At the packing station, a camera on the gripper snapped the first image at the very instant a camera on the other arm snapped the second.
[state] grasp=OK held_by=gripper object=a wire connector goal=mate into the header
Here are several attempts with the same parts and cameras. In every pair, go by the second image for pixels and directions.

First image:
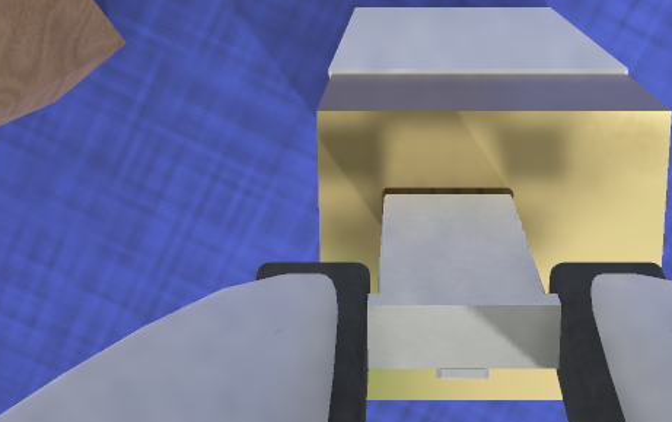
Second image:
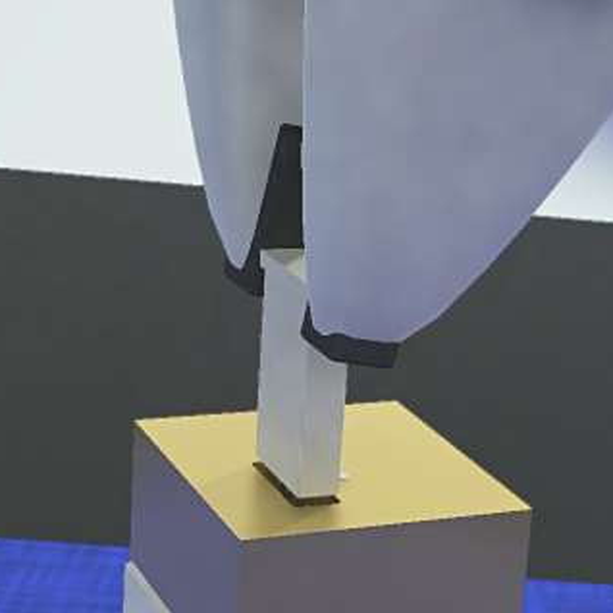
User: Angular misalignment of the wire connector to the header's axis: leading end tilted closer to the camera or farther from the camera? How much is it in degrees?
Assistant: 0°
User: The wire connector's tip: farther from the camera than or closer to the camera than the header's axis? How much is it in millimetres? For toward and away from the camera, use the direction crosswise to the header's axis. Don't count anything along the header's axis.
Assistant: 0.0 mm
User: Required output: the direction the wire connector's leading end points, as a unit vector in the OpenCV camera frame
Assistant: [-0.10, 0.95, 0.30]

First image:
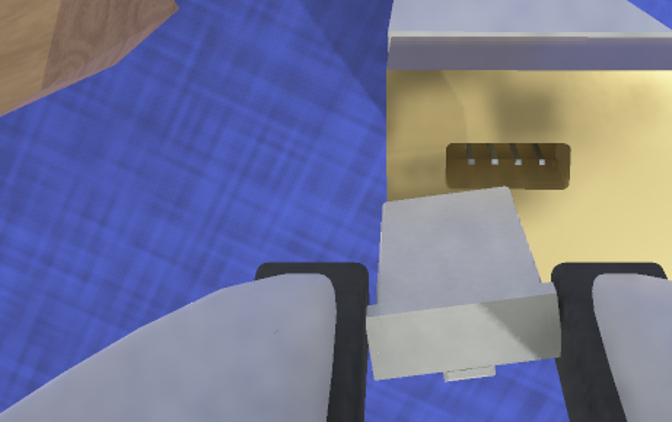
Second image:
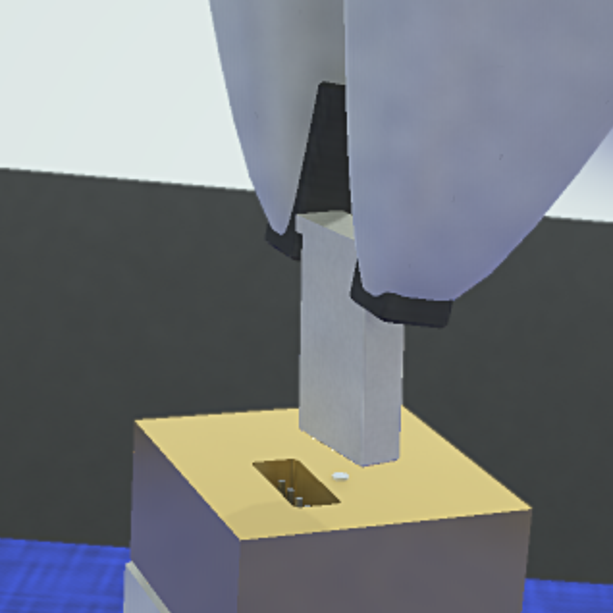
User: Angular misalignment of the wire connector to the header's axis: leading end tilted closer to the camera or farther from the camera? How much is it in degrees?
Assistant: 0°
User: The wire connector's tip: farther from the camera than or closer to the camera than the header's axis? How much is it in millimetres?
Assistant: Closer, 5.9 mm
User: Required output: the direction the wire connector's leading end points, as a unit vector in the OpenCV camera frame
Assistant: [-0.06, 0.95, 0.31]

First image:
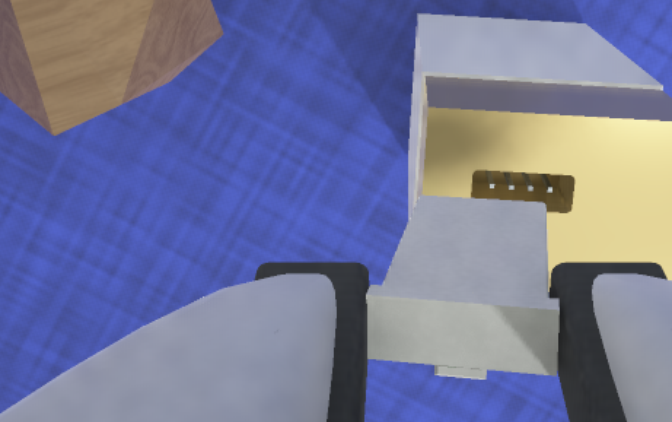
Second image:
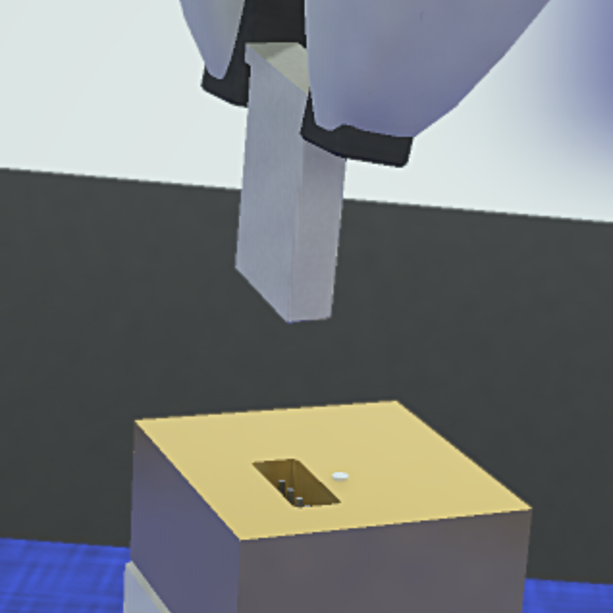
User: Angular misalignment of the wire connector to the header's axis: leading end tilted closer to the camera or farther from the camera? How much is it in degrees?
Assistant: Farther, 9°
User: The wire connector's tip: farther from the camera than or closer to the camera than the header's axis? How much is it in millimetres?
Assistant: Closer, 11.3 mm
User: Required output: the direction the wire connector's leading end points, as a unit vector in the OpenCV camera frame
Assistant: [-0.15, 0.88, 0.45]
